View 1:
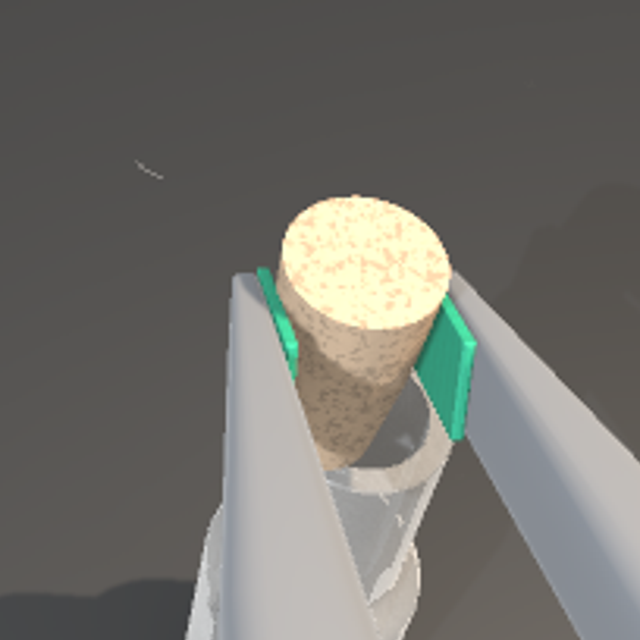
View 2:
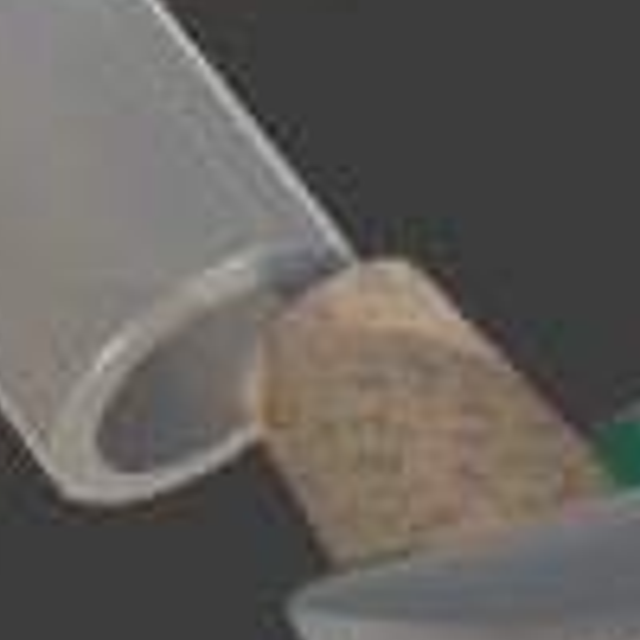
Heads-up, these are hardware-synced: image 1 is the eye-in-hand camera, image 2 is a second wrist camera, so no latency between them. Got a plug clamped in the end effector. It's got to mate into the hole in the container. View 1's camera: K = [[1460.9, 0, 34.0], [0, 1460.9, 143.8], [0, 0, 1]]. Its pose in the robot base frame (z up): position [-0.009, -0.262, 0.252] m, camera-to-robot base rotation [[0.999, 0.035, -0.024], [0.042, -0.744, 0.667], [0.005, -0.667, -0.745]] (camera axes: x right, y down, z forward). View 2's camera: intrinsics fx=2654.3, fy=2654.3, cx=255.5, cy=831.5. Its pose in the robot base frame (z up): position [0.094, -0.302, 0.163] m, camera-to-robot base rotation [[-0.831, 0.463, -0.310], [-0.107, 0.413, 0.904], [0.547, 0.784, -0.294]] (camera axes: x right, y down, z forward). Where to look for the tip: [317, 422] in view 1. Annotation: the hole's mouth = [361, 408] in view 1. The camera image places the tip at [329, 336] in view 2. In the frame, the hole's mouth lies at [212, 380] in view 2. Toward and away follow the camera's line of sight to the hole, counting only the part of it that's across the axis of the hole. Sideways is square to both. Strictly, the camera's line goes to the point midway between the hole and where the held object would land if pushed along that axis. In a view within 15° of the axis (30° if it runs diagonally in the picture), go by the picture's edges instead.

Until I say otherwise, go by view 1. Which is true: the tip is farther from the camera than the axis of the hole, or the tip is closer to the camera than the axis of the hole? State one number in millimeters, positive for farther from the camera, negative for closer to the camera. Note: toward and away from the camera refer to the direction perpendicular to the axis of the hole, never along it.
-6.0
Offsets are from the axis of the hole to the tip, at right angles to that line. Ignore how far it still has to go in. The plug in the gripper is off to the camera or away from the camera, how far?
To the camera, 6.0 mm.
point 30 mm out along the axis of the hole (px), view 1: [406, 269]
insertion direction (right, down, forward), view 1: [-0.01, 0.67, 0.74]
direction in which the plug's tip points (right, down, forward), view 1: [-0.01, 0.67, 0.74]
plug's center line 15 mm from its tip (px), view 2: [462, 514]
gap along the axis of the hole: 3.0 mm
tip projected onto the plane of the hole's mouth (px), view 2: [303, 301]
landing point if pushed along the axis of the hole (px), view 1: [313, 434]
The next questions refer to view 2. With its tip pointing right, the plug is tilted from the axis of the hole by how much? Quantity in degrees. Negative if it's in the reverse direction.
0
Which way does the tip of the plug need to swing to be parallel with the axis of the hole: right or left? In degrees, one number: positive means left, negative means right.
0
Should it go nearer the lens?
No
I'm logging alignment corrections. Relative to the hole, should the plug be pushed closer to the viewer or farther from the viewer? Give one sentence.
It should be pushed farther from the viewer.
